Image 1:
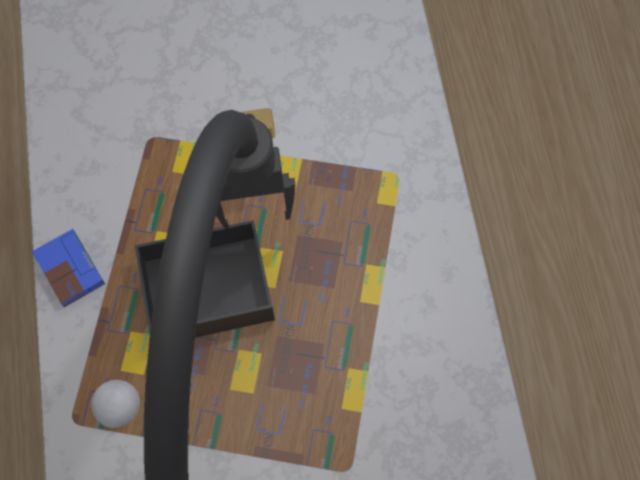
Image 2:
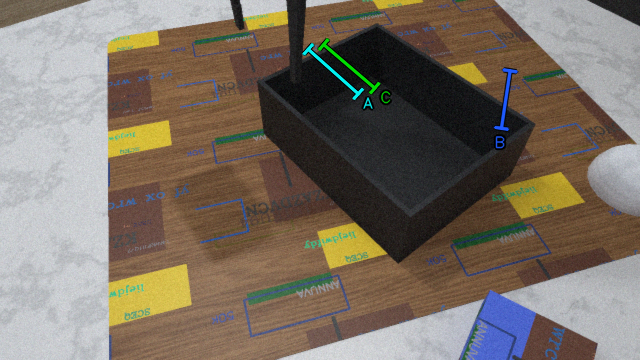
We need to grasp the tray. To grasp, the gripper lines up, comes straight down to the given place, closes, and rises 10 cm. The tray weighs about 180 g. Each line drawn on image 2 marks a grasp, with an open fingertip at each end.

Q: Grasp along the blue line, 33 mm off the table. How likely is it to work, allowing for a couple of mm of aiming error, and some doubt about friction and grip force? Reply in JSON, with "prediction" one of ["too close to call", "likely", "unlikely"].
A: {"prediction": "unlikely"}

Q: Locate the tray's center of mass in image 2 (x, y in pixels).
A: (385, 136)
